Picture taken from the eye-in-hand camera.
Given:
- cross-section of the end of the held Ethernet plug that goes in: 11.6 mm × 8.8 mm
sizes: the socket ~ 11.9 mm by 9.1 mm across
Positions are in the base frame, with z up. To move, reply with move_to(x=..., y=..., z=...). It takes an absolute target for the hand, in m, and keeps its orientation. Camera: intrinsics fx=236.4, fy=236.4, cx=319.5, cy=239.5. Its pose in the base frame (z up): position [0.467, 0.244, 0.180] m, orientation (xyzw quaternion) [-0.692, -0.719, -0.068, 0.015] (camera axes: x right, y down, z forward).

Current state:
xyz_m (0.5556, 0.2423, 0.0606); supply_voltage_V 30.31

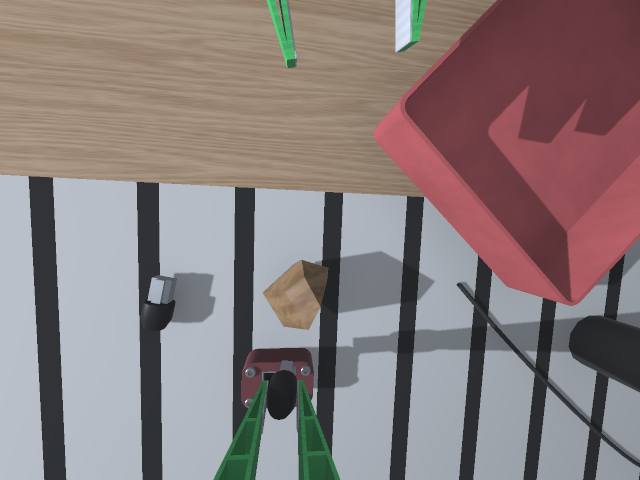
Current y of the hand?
0.2423
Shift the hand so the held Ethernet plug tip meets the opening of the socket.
move_to(x=0.5683, y=0.2310, z=0.0525)
